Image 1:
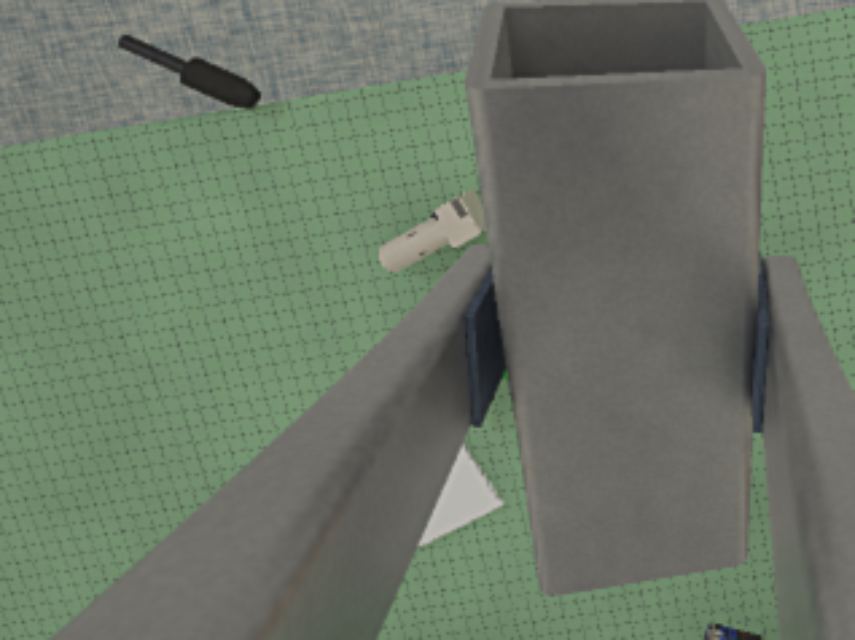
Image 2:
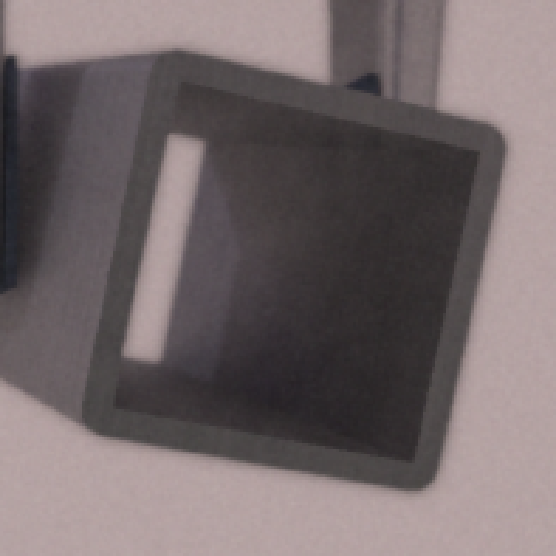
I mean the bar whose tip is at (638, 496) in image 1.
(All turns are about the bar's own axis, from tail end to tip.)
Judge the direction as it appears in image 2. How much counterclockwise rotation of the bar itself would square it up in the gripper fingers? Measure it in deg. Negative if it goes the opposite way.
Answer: +10
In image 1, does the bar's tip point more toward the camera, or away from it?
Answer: Away
